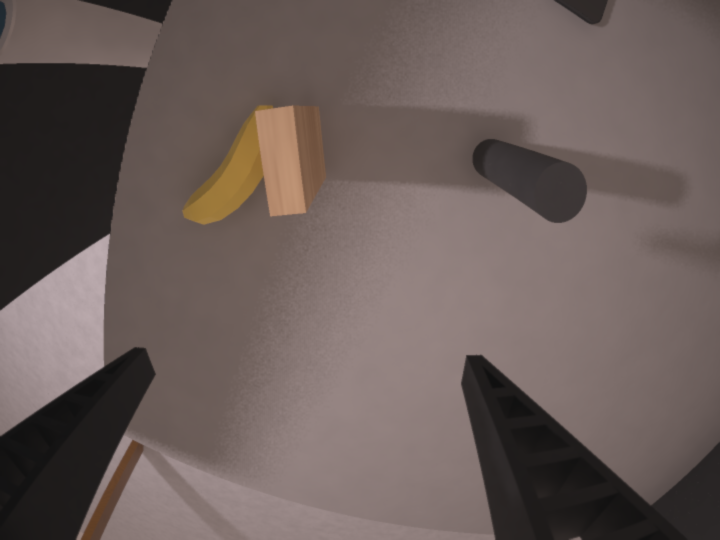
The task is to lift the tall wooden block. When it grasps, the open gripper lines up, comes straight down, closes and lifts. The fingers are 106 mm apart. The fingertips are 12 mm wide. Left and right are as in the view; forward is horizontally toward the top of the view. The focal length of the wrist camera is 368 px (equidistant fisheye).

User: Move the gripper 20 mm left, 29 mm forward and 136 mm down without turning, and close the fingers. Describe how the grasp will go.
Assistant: It's held firmly, and lifts cleanly.

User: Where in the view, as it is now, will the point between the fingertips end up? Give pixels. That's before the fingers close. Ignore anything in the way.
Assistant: [298, 186]

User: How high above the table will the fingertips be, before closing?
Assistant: 68 mm

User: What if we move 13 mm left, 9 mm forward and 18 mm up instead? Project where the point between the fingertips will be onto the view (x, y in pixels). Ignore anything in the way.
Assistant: [234, 385]

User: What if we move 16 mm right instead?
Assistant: [346, 373]

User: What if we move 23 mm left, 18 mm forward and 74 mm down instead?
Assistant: [271, 236]

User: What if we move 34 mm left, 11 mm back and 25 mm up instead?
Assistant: [179, 441]
